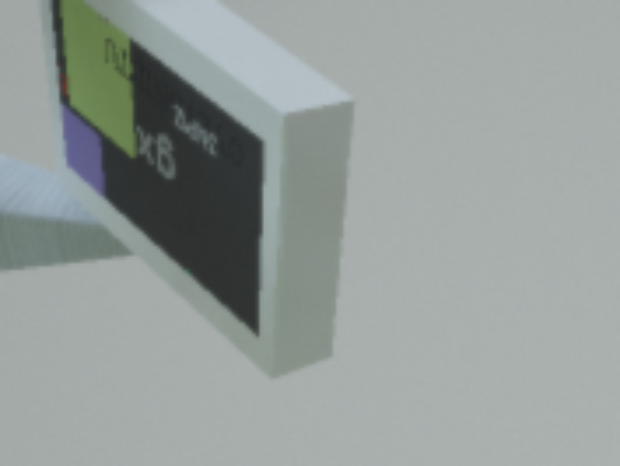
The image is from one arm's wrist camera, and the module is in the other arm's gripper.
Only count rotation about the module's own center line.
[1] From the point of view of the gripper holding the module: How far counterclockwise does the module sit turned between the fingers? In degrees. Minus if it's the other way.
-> 5

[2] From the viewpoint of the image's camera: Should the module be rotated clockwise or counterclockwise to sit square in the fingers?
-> Counterclockwise

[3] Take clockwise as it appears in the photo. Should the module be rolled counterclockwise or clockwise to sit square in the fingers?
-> Counterclockwise
